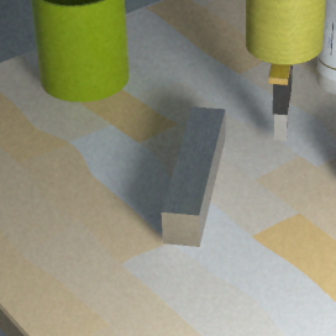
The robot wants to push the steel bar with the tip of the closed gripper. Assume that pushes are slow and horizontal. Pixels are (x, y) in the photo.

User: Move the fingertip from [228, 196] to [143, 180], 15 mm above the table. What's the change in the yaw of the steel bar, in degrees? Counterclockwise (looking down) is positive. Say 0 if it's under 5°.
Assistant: -43
